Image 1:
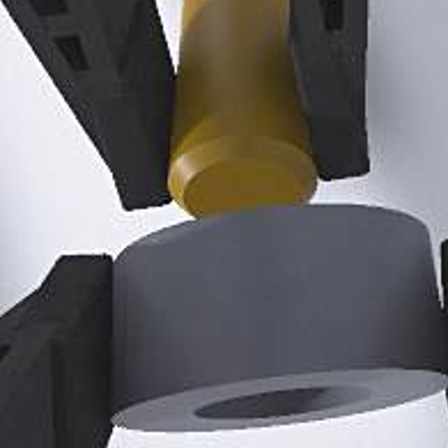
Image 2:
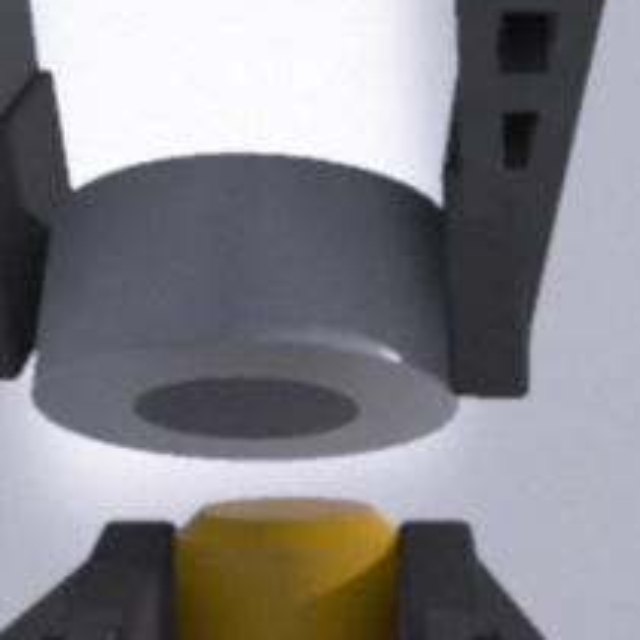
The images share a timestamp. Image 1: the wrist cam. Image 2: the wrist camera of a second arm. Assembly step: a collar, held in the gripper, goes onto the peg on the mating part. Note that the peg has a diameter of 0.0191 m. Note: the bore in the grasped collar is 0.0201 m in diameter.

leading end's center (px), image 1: (273, 251)
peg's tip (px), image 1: (243, 196)
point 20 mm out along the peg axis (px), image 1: (241, 352)
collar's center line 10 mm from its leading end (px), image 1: (280, 342)
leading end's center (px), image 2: (247, 410)
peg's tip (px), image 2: (286, 507)
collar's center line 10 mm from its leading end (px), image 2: (251, 301)
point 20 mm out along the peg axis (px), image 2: (289, 272)
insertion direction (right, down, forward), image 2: [0.00, 0.97, -0.23]
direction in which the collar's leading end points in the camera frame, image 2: [0.00, 0.85, -0.53]
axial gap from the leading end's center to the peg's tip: 8.1 mm
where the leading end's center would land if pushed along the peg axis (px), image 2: (245, 507)
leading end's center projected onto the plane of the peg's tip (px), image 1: (272, 194)
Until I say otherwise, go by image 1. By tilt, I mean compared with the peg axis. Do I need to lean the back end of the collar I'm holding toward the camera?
Yes.
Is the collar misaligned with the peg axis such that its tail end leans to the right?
yes
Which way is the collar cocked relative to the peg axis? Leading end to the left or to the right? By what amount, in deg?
4° left
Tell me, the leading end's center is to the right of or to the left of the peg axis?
right
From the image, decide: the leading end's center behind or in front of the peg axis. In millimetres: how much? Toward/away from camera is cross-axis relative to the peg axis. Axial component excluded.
0.4 mm in front
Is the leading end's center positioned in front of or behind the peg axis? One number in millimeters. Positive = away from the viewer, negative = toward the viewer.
-0.4
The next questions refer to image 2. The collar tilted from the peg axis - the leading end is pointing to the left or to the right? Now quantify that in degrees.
1° left
